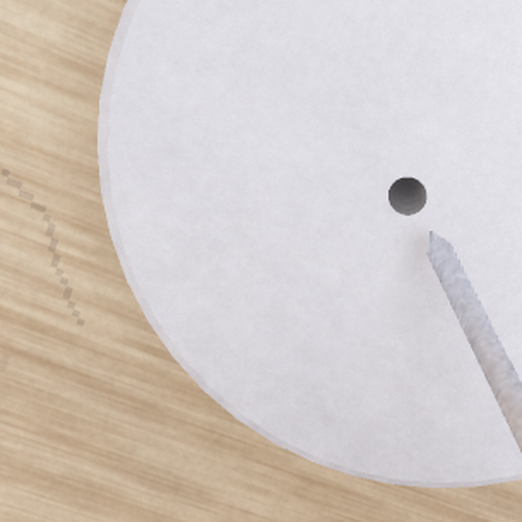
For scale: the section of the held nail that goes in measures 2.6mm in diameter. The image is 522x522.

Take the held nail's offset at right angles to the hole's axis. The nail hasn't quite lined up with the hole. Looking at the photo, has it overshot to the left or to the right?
It has overshot to the right.
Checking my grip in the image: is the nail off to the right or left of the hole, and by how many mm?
Right, 2 mm
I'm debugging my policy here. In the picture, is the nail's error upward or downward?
Downward
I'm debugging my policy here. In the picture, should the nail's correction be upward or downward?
Upward
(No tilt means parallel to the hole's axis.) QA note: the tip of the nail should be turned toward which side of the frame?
Right
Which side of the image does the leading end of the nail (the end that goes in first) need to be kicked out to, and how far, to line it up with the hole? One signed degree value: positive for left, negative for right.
-7°
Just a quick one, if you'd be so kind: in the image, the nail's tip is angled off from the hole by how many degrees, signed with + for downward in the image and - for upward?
-15°
